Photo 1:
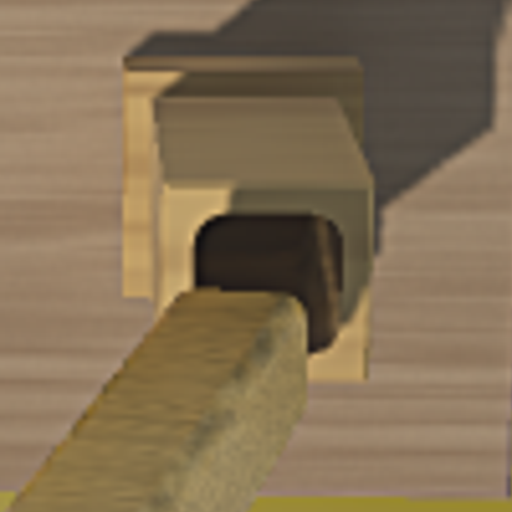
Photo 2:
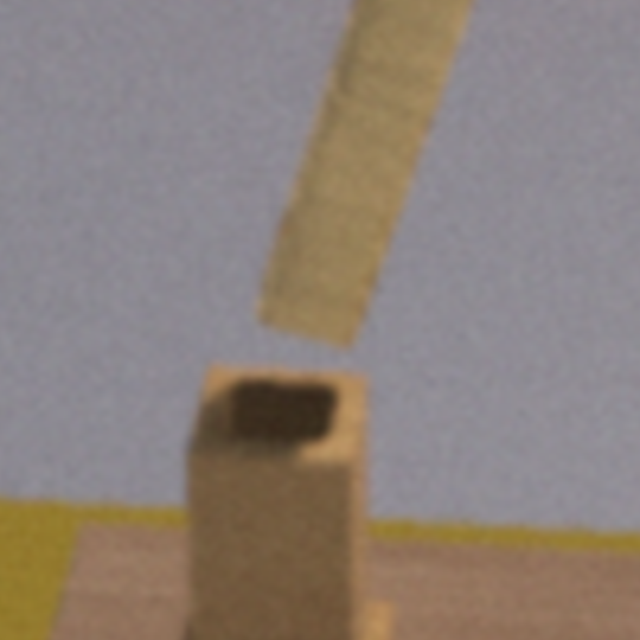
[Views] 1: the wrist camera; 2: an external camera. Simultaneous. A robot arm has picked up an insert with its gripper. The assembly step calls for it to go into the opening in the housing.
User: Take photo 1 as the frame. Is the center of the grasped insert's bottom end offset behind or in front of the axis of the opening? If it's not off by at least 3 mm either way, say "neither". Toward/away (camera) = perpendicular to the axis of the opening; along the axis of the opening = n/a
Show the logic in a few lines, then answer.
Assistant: Photo 1: tip at (238, 356), opening at (267, 284)
Photo 2: tip at (308, 311), opening at (278, 411)
Let g be the gap along the axis, d the offset away from photo 1's camera, and s the offset to the right in photo 1
s ≈ -2.7 mm
In photo 1 it looks 3.9 mm out along the axis: 0.3 g + 0.95 d + 0.03 s = 3.9
In photo 2 it looks 8.1 mm out along the axis: 0.84 g + 0.54 d - 0.05 s = 8.1
Solving: g = 8.5 mm, d = 1.5 mm
Final answer: neither

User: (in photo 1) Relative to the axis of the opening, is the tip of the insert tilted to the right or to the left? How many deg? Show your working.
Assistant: Tip at (238, 356)
20 mm back along its center line: (157, 476)
If it were straight, that would be at (262, 473)
The difference has a component of 103.3 px to the left
At about 18.33 px/mm, that's 103.3 / 18.33 = 5.6 mm
Its tail end leans asin(5.6 / 20) = 16° that way, so its tip points to the right
Final answer: right, 16°

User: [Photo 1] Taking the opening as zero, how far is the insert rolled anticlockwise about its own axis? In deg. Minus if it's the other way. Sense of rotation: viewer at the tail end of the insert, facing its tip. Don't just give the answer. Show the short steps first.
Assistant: Across its tip, its midline runs from (172, 352) to (306, 360)
Matched to the opening, that would run from (172, 349) to (306, 363)
So it's rolled about 2° anticlockwise
Final answer: 2
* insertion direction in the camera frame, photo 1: [0.09, -0.24, 0.97]
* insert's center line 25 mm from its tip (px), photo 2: (395, 50)
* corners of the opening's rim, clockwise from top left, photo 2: (227, 376), (342, 382), (330, 446), (212, 440)
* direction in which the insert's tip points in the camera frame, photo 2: [-0.27, 0.79, 0.54]
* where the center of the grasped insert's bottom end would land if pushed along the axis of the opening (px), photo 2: (309, 399)
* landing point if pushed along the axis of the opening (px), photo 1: (230, 314)

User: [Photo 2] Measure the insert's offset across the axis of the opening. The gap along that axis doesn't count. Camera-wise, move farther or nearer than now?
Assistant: Nearer
